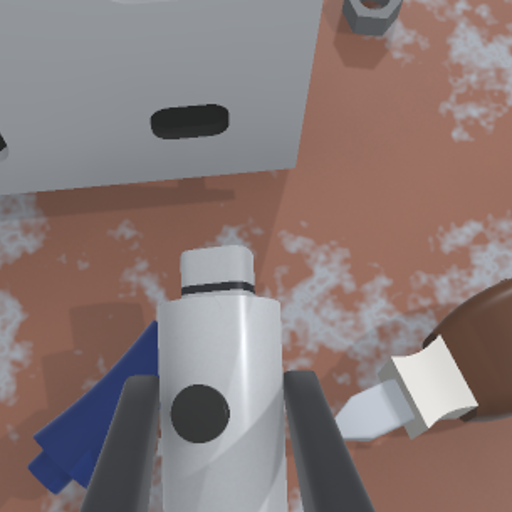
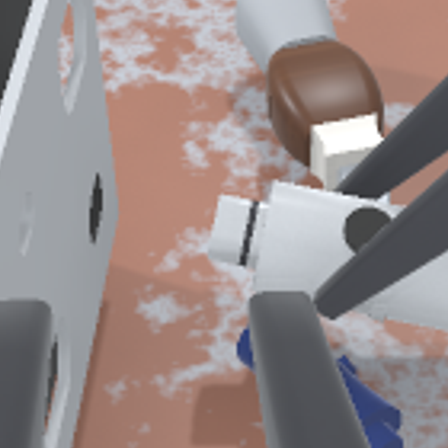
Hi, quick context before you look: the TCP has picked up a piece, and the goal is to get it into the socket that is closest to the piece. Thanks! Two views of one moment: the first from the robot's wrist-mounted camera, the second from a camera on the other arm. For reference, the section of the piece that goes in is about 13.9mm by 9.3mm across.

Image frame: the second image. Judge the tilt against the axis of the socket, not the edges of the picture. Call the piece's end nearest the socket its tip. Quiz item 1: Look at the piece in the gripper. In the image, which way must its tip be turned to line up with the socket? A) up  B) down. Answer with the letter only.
B
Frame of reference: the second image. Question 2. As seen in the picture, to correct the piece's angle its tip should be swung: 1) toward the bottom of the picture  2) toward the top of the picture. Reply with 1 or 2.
1
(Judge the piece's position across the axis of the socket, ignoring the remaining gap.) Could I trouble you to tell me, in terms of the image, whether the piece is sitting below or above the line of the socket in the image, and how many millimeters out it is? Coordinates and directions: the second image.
Below, 2.9 mm
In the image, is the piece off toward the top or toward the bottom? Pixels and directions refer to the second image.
Bottom
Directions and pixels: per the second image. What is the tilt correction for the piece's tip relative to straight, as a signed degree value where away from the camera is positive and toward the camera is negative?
+4°
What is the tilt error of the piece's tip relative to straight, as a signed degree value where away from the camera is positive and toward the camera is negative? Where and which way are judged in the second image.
-4°
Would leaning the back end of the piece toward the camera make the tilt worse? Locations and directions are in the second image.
No
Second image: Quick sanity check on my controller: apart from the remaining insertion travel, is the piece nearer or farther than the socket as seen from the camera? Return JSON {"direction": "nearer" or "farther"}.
{"direction": "farther"}
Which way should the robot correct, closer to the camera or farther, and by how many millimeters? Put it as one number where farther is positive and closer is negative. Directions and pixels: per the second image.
-6.4 mm
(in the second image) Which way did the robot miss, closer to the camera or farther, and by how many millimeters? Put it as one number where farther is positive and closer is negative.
+6.4 mm
